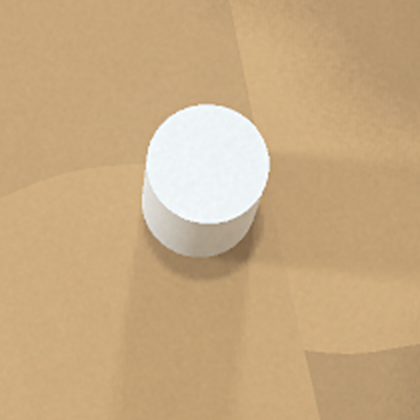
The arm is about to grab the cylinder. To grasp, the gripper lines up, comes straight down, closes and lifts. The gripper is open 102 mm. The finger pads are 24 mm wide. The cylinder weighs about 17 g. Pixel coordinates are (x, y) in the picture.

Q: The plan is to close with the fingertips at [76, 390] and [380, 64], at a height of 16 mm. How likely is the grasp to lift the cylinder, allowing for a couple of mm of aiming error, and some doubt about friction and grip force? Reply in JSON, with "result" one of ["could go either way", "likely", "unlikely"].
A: {"result": "likely"}
